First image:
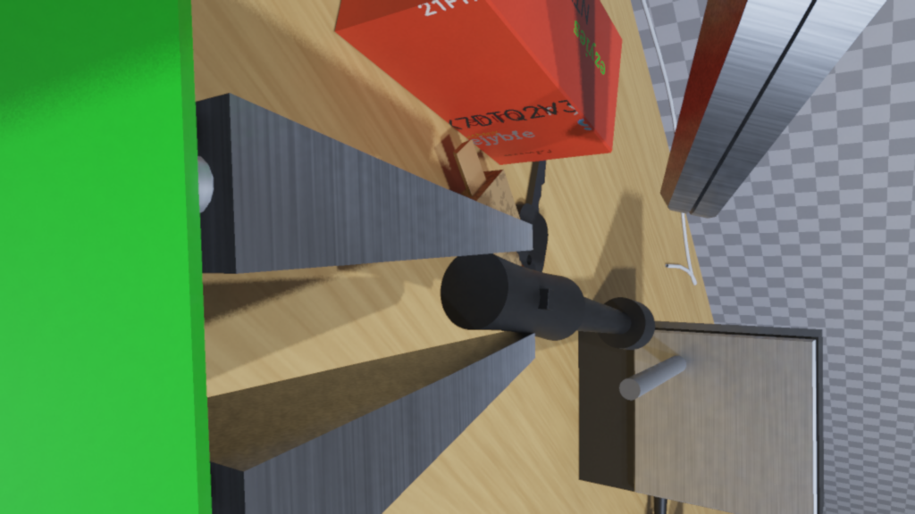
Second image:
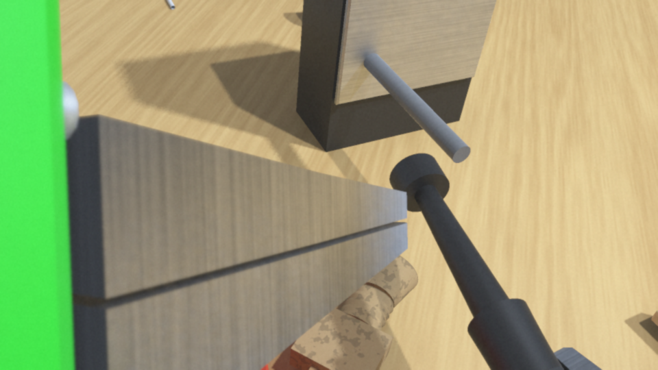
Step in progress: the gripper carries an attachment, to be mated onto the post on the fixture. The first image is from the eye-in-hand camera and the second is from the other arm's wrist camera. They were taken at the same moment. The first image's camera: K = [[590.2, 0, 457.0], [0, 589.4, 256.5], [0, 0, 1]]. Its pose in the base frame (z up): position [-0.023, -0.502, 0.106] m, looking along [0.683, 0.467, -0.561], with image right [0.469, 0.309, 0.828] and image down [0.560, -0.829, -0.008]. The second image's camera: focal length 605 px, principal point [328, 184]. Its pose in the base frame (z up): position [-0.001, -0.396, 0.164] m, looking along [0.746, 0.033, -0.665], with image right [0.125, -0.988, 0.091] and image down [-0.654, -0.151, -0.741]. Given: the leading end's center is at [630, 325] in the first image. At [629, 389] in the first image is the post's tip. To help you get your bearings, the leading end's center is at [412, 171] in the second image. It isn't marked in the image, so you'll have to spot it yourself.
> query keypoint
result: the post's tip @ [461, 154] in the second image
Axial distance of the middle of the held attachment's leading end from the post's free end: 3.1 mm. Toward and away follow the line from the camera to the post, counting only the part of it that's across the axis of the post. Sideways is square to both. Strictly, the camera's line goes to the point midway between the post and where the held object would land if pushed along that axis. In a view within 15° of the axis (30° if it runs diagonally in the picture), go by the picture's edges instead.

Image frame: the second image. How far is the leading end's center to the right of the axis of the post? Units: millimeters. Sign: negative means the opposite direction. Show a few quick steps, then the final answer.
Leading end at [412, 171], post at [461, 154]
Gap along the axis ≈ 3.1 mm
Pushed straight on, it lands at [407, 165]
Its miss has a component of 47.4 px left
Scale that way ≈ 3.18 px/mm
Offset = 47.4 / 3.18 = 14.9 mm
Answer: -14.9
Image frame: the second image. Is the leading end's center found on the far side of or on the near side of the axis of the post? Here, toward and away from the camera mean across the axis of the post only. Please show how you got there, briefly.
The second image: leading end at [412, 171], post at [461, 154]
The first image: leading end at [630, 325], post at [629, 389]
Let g be the gap along the axis, d the offset away from the second image's camera, and s the offset to the right in the second image
s ≈ -14.9 mm
In the second image it looks -6.3 mm out along the axis: 0.83 g + 0.56 d + 0.03 s = -6.3
In the first image it looks -10.6 mm out along the axis: 0.36 g + 0.92 d - 0.14 s = -10.6
Solving: g = 3.1 mm, d = -15.0 mm
Answer: near side
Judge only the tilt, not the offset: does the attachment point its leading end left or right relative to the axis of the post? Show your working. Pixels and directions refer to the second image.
Leading end at [412, 171]
50 mm back along its center line: [488, 303]
If it were straight, that would be at [516, 293]
The difference has a component of 26.7 px left
At about 3.96 px/mm, that's 26.7 / 3.96 = 6.7 mm
Its back end leans asin(6.7 / 50) = 8° that way, so its leading end points right
Answer: right
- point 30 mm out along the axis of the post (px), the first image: [595, 407]
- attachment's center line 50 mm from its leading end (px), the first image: [562, 309]
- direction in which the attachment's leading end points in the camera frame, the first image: [0.58, 0.17, 0.80]
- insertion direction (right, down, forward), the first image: [0.56, 0.01, 0.83]
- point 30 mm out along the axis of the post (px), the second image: [520, 215]
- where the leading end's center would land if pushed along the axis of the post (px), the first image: [633, 324]
